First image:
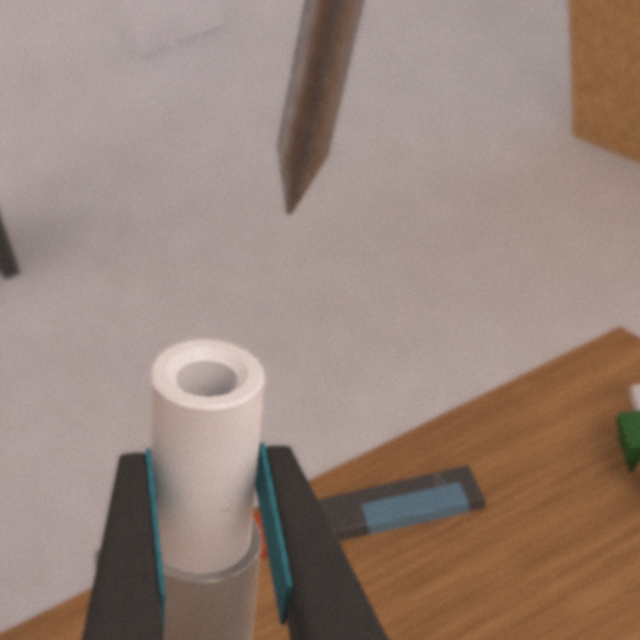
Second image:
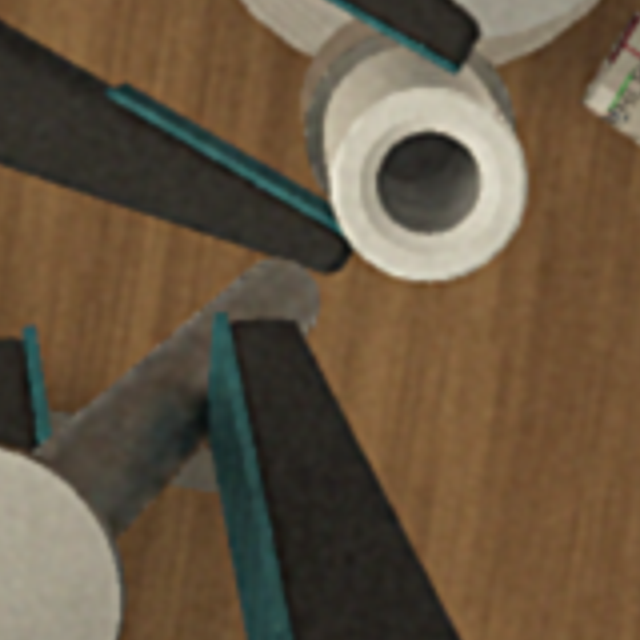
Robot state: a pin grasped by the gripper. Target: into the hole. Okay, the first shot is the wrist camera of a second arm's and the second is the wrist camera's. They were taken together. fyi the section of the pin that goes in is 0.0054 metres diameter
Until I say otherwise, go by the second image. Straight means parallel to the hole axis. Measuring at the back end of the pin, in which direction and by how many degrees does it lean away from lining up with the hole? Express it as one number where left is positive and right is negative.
+9.8°

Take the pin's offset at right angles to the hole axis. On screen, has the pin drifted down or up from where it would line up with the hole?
Down

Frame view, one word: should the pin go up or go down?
up

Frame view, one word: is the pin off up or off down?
down

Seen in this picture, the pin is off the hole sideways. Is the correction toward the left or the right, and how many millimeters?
Toward the right, 10 mm

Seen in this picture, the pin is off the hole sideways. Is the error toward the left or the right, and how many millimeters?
Toward the left, 10 mm
